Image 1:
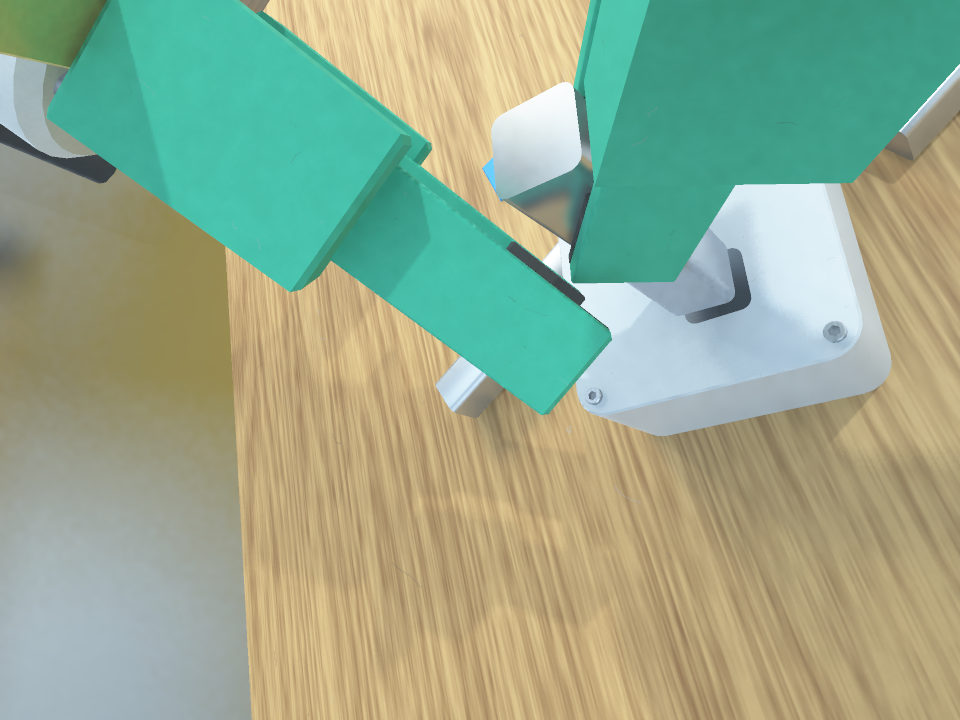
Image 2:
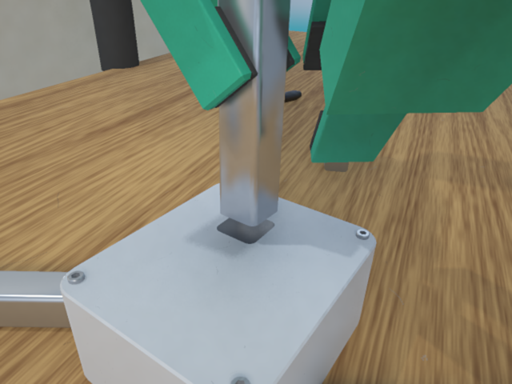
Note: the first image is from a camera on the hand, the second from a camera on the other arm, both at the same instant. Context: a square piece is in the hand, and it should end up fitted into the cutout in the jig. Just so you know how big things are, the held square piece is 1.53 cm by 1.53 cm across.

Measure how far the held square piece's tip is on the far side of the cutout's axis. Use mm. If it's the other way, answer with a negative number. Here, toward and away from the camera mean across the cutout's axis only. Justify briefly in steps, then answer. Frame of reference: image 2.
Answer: Image 2: leading end at (249, 211), cutout at (245, 226)
Image 1: leading end at (698, 279), cutout at (712, 286)
Let g be the gap along the axis, d the offset away from image 2's camera, and s the offset to the right in image 2
s ≈ 1.0 mm
In image 2 it looks 5.2 mm out along the axis: 0.83 g + 0.56 d = 5.2
In image 1 it looks 3.6 mm out along the axis: 0.47 g - 0.88 d - 0.04 s = 3.6
Solving: g = 6.7 mm, d = -0.6 mm
=> -0.6

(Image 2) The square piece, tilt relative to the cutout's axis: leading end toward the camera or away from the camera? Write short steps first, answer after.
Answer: Leading end at (249, 211)
50 mm back along its center line: (253, 57)
If it were straight, that would be at (252, 58)
The difference has a component of 1.6 px away from the camera
At about 0.71 px/mm, that's 1.6 / 0.71 = 2.3 mm
Its tail end leans asin(2.3 / 50) = 3° that way, so its leading end points toward the camera
=> Toward

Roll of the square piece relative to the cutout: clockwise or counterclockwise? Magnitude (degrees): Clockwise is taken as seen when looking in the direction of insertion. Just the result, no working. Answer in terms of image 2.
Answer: 2° clockwise
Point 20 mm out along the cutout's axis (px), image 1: (679, 257)
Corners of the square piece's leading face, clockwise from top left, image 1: (662, 259), (725, 238), (736, 300), (671, 318)
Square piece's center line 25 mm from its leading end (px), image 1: (655, 243)
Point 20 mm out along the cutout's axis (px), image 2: (246, 175)
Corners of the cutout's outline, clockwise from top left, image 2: (213, 228), (241, 209), (277, 223), (251, 245)
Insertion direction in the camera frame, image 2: [-0.03, 0.87, 0.49]
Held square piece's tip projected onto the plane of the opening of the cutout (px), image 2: (248, 227)
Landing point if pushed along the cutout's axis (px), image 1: (708, 287)

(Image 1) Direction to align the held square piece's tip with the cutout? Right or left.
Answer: Right

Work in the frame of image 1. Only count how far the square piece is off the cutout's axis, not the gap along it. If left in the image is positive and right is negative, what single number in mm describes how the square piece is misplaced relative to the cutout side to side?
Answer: +1.1 mm
